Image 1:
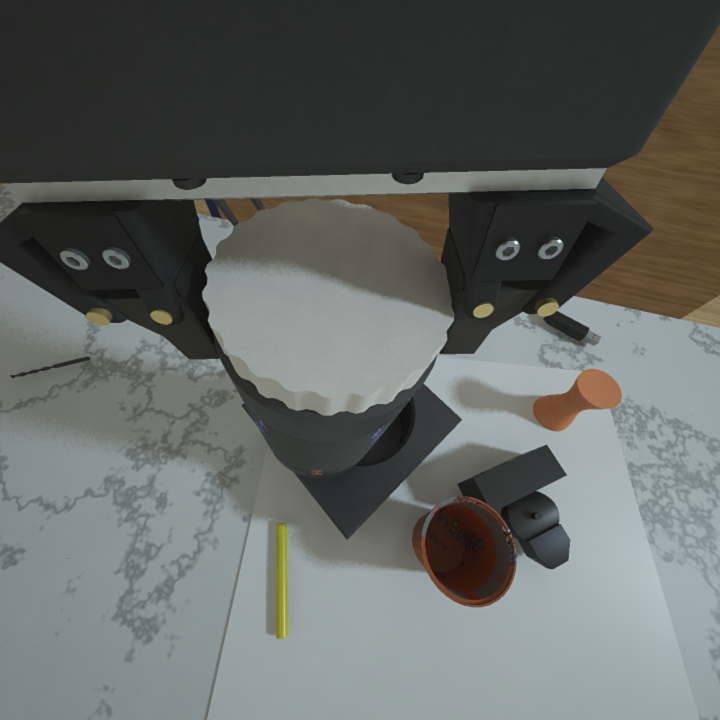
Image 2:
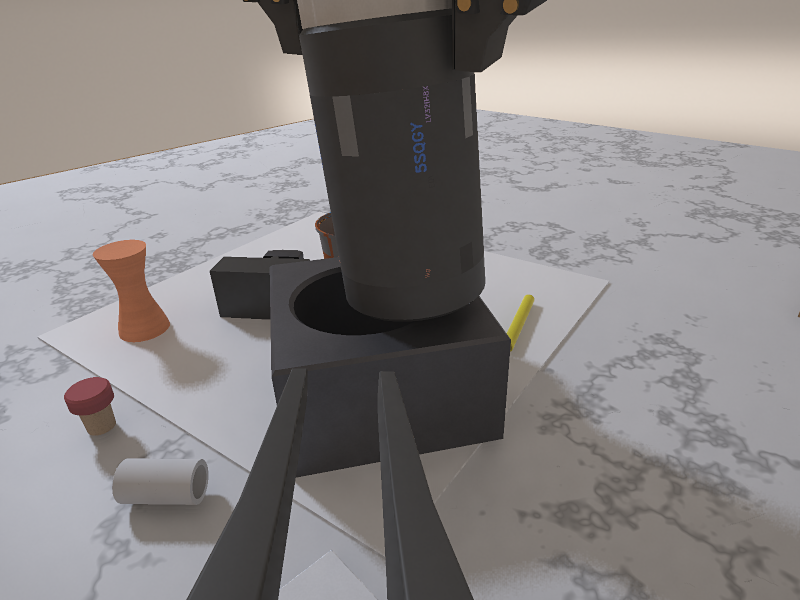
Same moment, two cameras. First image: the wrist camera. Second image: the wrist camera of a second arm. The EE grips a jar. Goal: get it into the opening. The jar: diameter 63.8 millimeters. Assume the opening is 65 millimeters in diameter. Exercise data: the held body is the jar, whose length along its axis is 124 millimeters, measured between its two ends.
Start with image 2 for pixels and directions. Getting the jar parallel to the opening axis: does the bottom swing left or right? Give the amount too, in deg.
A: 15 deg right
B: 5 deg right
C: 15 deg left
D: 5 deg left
D
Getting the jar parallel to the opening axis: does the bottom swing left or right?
left
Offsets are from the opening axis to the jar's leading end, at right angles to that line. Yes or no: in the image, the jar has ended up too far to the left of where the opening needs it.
No
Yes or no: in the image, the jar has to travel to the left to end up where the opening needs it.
Yes
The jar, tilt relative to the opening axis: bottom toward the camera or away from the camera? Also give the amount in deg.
toward, 3 deg
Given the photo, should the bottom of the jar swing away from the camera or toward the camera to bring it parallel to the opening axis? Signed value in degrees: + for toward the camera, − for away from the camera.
-3
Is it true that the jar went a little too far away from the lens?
No
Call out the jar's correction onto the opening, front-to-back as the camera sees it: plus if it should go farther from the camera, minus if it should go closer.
+4.4 mm
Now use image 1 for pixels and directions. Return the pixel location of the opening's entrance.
(360, 408)
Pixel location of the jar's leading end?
(321, 421)
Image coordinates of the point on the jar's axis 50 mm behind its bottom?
(324, 390)
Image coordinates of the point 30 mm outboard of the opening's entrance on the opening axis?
(362, 390)
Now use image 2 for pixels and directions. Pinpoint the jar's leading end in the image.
(415, 289)
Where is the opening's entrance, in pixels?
(362, 295)
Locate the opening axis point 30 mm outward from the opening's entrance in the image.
(358, 235)
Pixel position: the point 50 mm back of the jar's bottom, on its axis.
(403, 182)
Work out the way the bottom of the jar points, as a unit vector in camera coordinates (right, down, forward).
[0.12, 0.89, 0.44]
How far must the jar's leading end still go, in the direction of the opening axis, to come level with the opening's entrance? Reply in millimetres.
3.9 mm
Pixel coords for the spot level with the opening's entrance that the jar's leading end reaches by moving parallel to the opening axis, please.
(415, 297)
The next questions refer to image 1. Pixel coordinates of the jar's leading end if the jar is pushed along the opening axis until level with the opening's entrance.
(321, 423)
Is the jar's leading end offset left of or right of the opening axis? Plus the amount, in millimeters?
left, 23.6 mm
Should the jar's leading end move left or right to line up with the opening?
right
